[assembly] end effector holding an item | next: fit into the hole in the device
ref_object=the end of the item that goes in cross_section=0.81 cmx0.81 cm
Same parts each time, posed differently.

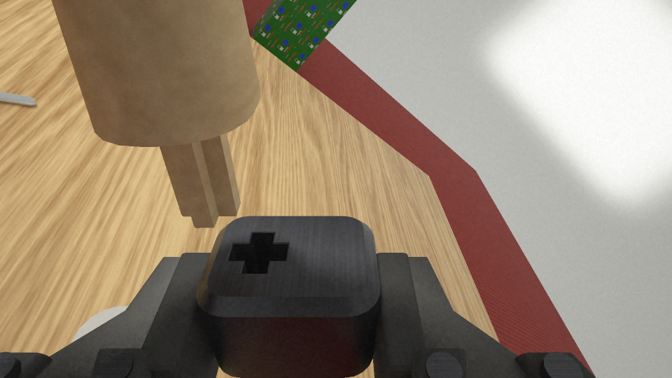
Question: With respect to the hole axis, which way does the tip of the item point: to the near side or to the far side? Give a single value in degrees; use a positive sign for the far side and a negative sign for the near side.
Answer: -0.5

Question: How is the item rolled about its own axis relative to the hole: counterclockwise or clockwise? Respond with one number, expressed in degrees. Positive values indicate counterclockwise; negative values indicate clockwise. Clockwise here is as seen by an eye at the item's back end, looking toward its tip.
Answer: 0.0

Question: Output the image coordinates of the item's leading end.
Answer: (212, 210)

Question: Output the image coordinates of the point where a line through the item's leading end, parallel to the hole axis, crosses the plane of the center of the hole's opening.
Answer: (222, 252)

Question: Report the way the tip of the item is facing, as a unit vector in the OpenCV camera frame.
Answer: [0.02, 0.82, 0.57]

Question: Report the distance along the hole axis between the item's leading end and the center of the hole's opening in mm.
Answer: 8.6 mm

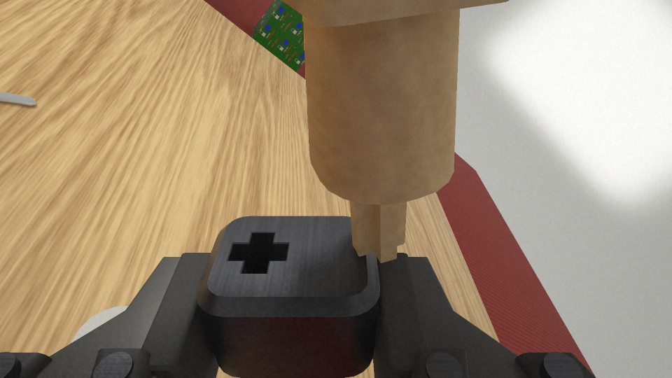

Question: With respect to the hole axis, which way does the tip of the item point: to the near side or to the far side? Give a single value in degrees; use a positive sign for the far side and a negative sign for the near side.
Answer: -0.4

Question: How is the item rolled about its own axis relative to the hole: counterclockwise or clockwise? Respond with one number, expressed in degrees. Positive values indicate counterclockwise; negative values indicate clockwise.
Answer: 17.6

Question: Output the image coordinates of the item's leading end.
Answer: (378, 245)

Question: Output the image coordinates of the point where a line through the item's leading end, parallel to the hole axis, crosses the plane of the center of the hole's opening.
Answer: (378, 247)

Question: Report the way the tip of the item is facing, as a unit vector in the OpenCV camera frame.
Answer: [0.07, 0.82, 0.57]

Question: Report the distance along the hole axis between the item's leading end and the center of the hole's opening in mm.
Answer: 0.4 mm

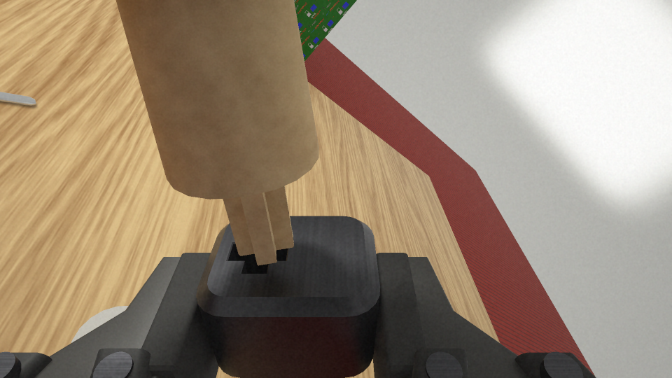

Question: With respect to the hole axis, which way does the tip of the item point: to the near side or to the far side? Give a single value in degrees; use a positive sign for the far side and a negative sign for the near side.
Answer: -1.2

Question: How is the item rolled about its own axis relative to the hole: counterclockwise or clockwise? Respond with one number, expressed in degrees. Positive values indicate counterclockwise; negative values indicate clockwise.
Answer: 10.0

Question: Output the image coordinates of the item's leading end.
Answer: (266, 245)

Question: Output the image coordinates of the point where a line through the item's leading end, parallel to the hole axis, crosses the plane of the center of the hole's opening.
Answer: (269, 264)

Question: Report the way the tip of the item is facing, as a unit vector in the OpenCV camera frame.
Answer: [0.06, 0.82, 0.57]

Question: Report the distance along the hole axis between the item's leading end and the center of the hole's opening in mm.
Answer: 4.1 mm

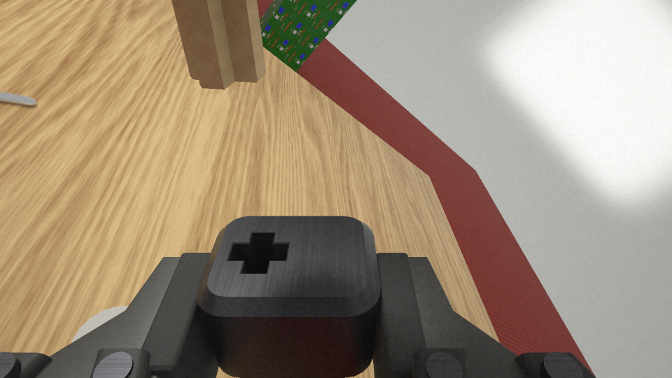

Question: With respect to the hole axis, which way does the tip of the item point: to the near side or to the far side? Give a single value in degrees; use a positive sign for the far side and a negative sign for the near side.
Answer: -0.9

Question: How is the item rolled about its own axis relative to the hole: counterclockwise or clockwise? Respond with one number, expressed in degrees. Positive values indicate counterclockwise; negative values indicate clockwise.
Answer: -11.9

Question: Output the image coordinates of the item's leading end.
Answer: (229, 77)

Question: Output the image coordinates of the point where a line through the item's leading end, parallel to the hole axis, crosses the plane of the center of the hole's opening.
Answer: (259, 257)

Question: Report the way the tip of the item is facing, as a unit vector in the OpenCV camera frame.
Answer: [0.02, 0.82, 0.57]

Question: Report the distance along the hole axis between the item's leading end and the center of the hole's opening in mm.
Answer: 29.3 mm

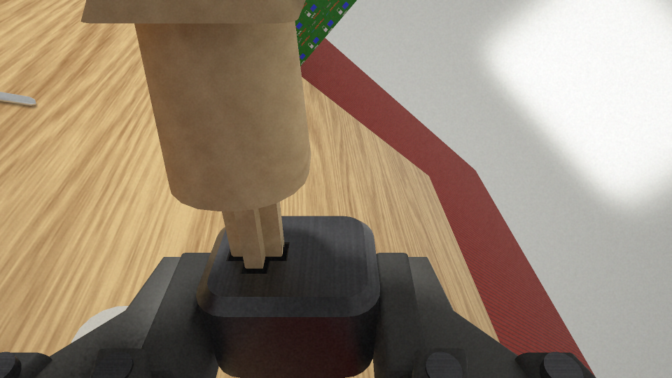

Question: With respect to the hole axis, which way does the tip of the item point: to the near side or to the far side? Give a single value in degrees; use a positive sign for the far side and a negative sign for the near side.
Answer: 0.0

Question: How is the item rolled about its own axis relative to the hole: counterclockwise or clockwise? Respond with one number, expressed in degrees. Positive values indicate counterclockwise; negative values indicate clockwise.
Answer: 0.0

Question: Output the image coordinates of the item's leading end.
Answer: (258, 250)

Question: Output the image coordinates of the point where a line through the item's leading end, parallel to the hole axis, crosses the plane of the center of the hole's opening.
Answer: (258, 251)

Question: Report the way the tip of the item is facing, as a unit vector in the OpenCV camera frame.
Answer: [0.00, 0.82, 0.58]

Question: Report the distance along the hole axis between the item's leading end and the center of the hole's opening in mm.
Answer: 0.2 mm

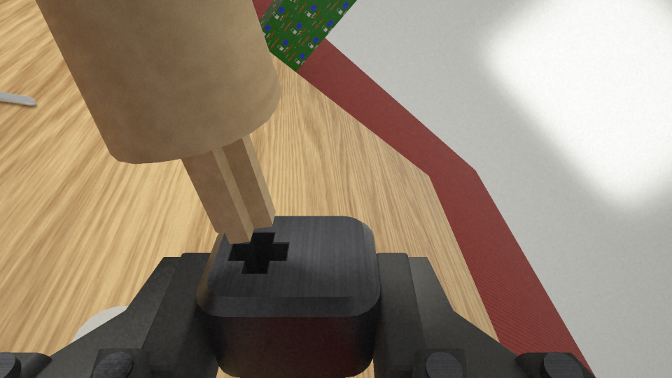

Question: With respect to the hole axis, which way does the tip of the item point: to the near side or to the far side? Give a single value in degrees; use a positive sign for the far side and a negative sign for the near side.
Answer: -3.3

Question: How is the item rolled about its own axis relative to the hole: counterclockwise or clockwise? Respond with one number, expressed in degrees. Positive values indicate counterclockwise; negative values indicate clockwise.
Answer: -1.1

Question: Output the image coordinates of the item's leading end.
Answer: (246, 223)

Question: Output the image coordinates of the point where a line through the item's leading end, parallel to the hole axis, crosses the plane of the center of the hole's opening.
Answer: (255, 271)

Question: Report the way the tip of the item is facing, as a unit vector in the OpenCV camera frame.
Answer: [0.17, 0.81, 0.56]

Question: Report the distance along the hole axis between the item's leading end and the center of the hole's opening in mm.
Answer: 9.6 mm

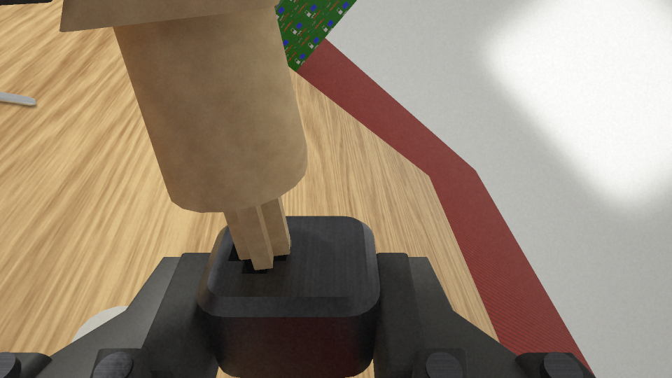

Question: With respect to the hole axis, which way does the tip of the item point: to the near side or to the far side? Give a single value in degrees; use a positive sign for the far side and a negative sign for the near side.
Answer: -1.5

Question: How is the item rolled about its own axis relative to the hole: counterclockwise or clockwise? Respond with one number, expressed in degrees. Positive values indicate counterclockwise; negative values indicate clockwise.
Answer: 4.1

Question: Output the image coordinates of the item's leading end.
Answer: (266, 251)

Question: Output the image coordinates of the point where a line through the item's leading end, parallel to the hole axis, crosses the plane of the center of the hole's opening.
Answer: (266, 253)

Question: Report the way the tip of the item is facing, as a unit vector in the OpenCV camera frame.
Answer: [0.10, 0.81, 0.57]

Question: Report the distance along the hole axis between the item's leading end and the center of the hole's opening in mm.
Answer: 0.5 mm

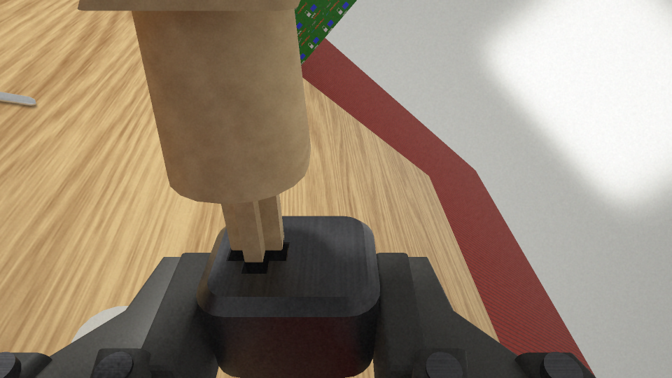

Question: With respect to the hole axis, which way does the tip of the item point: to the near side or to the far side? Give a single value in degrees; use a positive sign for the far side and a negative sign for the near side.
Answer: 0.4

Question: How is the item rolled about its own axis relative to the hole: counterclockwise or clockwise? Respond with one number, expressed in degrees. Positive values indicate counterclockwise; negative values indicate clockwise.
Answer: 0.0

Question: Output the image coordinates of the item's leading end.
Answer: (258, 244)

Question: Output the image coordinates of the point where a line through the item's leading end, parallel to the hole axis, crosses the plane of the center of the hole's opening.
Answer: (259, 249)

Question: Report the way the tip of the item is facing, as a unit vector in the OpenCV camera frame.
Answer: [0.00, 0.81, 0.58]

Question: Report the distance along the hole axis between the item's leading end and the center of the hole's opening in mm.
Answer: 1.2 mm
